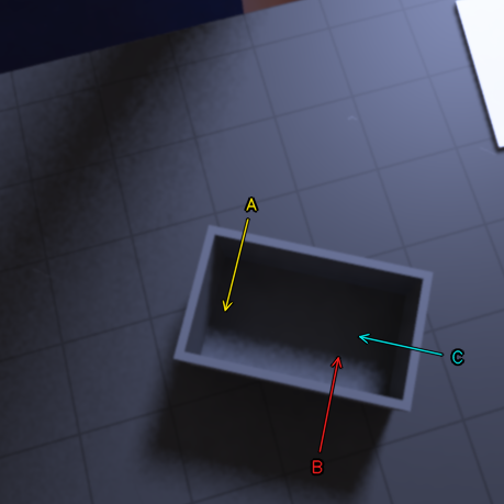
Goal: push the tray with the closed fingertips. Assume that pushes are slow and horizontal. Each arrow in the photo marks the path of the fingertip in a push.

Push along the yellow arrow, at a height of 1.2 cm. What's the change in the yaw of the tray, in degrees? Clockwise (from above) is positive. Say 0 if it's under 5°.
-34
